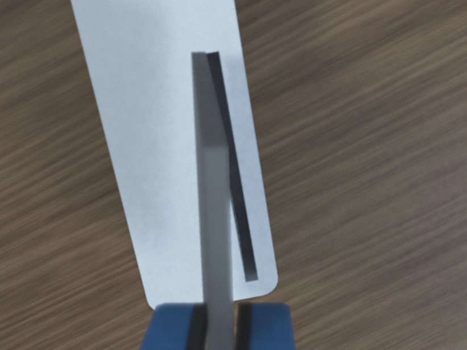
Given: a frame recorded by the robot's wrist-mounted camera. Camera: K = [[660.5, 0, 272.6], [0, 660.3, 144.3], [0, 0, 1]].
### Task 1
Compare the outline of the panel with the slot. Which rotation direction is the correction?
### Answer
Counterclockwise
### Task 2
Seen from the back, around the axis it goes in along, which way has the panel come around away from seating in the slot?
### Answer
Clockwise
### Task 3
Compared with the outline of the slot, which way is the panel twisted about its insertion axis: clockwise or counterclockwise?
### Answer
It's twisted clockwise.
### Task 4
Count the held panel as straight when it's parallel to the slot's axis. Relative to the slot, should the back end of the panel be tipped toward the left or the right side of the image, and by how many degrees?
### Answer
Toward the left side, 2 degrees
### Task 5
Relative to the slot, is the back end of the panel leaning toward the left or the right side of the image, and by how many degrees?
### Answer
Toward the right side, 2 degrees
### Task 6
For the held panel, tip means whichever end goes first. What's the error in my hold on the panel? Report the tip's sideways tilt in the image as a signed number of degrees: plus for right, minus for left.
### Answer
-2°
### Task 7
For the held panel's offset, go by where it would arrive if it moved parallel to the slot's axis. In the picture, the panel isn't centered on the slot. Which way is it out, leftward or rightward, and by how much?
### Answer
Leftward, 8 mm
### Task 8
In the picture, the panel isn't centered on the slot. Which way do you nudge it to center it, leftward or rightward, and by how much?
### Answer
Rightward, 8 mm
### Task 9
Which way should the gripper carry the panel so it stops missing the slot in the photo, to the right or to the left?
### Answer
It should carry it to the right.
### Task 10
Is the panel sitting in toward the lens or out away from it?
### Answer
in
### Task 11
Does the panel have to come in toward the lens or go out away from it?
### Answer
out
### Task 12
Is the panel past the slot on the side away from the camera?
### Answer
No
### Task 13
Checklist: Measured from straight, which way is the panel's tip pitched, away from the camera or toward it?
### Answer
The tip is pitched 4° away from the camera.
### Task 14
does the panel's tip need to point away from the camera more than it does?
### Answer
no
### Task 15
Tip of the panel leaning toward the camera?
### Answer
No
